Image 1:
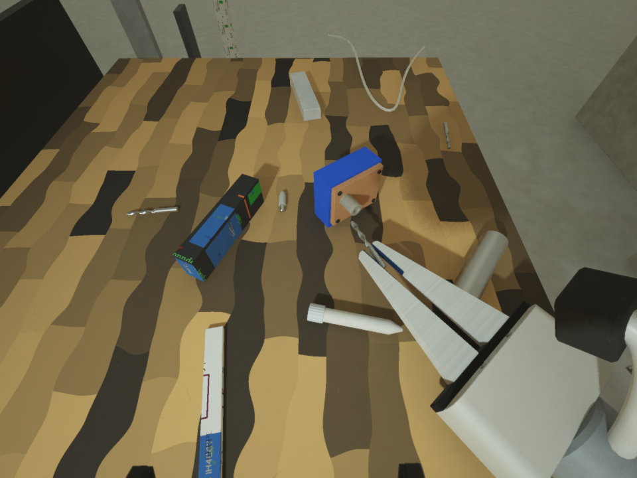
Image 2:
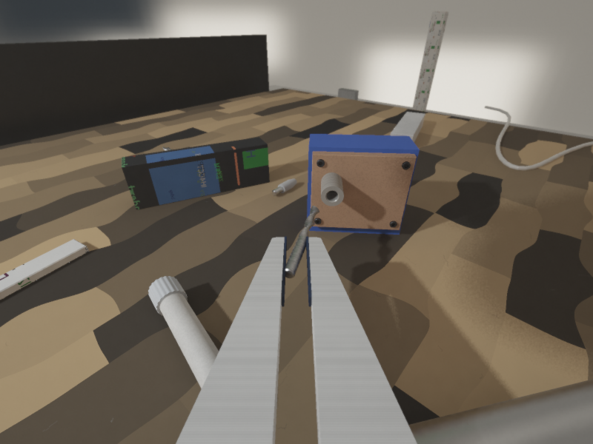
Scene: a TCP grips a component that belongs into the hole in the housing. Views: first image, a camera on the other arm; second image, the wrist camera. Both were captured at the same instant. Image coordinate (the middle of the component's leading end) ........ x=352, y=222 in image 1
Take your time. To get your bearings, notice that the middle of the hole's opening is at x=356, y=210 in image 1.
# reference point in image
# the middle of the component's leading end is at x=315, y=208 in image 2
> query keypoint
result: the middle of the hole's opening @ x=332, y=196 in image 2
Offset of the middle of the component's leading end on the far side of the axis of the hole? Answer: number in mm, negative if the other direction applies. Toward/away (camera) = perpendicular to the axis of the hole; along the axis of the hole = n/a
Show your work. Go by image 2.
Image 2: leading end at x=315, y=208, hole at x=332, y=196
Image 1: leading end at x=352, y=222, hole at x=356, y=210
Let g be the gap along the axis, d the offset away from image 2's camera, and s the offset to the right in image 2
s ≈ -10.1 mm
In image 2 it looks 6.9 mm out along the axis: 0.48 g + 0.87 d + 0.05 s = 6.9
In image 1 it looks 5.1 mm out along the axis: 0.89 g + 0.4 d + 0.22 s = 5.1
Solving: g = 5.9 mm, d = 5.3 mm
Answer: 5.3
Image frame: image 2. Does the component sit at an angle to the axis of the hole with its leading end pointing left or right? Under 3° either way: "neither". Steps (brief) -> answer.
Leading end at x=315, y=208
50 mm back along its center line: x=294, y=260
If it were straight, that would be at x=313, y=263
The difference has a component of 19.3 px left
At about 2.11 px/mm, that's 19.3 / 2.11 = 9.1 mm
Its rear end leans asin(9.1 / 50) = 10° that way, so its leading end points right
Answer: right
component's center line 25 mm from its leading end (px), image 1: x=364, y=239
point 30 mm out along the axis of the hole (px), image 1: x=376, y=229
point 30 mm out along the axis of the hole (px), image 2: x=333, y=223
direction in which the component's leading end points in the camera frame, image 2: [0.26, -0.53, 0.81]
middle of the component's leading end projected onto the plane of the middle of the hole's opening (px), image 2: x=315, y=204
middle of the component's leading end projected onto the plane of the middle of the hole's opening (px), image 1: x=348, y=218
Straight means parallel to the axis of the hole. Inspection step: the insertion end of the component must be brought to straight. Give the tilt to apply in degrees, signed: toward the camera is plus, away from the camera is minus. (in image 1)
6°
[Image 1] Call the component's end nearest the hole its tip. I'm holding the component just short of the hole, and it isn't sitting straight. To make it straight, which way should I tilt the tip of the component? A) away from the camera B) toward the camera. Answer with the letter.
B
